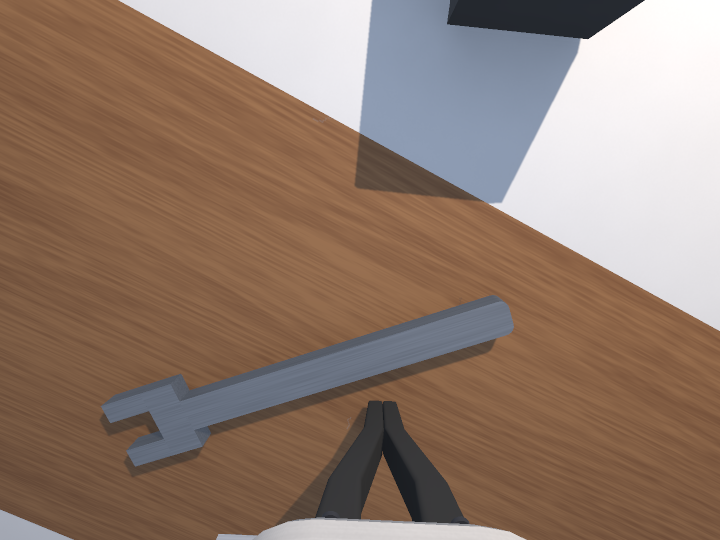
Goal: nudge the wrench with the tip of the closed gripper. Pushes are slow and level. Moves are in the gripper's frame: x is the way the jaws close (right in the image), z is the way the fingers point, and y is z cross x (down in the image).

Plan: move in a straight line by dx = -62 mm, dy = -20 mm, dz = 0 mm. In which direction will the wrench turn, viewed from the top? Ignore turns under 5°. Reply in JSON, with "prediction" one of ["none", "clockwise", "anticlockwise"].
{"prediction": "none"}

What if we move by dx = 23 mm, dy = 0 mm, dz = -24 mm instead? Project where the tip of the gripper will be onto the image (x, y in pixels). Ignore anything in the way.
[440, 453]

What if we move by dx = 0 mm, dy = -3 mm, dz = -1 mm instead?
[382, 410]
